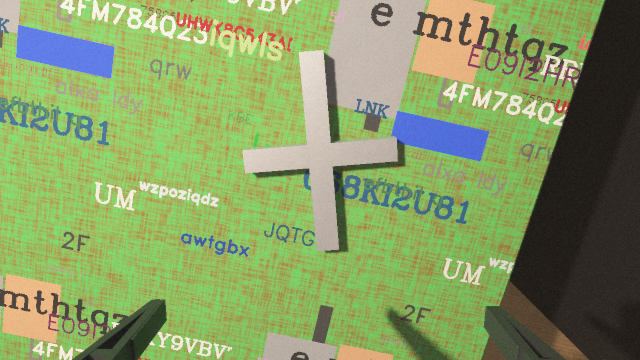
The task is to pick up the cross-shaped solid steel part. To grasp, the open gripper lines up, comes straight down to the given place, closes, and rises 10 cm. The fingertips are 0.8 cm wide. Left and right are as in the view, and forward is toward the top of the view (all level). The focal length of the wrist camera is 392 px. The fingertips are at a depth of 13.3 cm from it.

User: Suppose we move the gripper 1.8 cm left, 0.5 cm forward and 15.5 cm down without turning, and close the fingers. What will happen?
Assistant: It's held firmly, and lifts cleanly.
